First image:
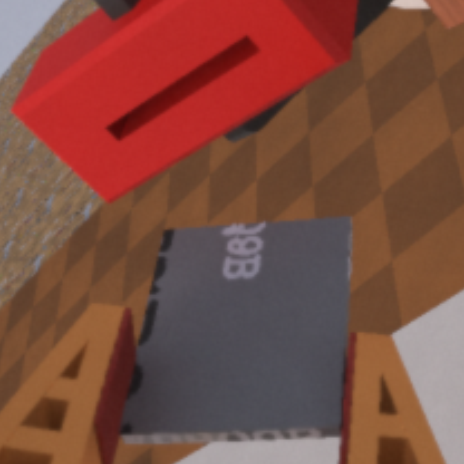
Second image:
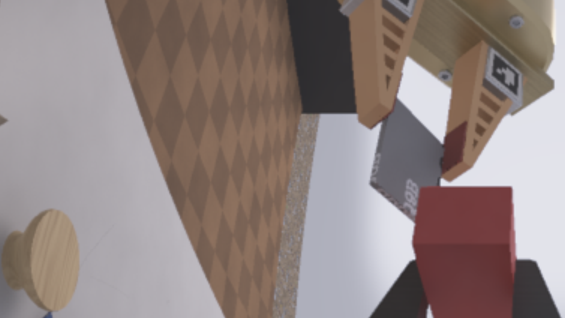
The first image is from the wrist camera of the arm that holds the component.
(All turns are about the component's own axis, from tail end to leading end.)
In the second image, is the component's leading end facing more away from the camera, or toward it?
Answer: toward
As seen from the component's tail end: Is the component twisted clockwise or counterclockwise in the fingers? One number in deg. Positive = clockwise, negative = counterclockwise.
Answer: -12.3
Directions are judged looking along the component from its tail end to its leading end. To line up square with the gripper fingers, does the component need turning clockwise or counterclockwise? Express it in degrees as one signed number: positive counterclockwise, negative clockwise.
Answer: -12.3
